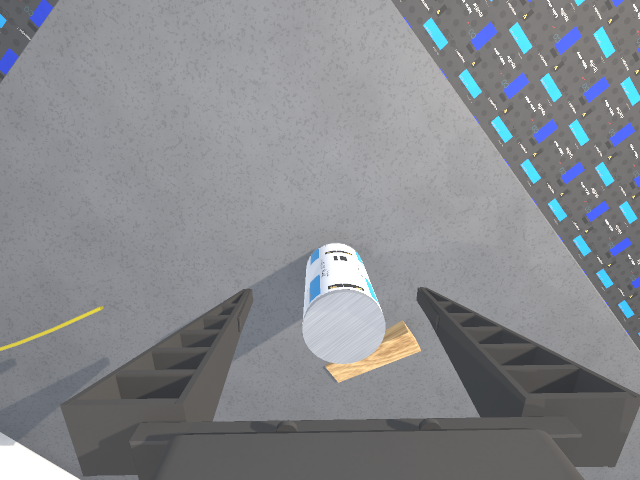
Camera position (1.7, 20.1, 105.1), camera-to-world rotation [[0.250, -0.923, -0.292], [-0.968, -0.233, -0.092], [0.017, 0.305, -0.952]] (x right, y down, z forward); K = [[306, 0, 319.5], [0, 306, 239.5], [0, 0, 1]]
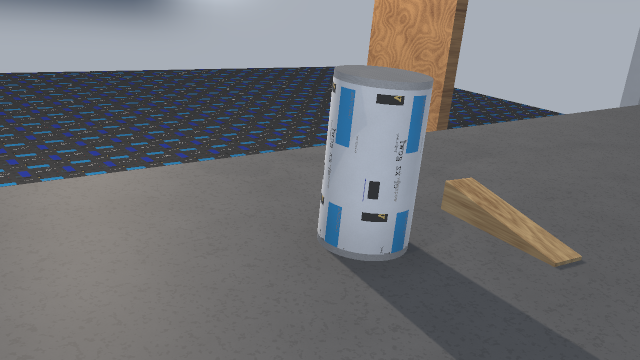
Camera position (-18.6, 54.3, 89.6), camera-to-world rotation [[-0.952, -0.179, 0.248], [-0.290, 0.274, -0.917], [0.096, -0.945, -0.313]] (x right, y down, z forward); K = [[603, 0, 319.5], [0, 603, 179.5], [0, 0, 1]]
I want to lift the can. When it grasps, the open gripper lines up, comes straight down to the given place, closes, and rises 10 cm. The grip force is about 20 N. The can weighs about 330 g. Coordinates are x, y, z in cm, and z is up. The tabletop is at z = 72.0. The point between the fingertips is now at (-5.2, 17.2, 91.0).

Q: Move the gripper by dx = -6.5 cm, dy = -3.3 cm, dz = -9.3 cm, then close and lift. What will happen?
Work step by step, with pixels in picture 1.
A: Open fingertips: (296, 317) and (392, 316)
Their height above the table: 9.7 cm
Way in: clear.
The fingers overlap it by 2.5 cm from their tips.
Width at the pads: 6.5 cm
Once gripped, the pads press on it head-on.
Weight: about 330 g
Center of mass: (338, 293), 0.4 cm horizontally from the middle of where it's gripped
The pads can hold that.
Answer: It's held firmly, and lifts cleanly.
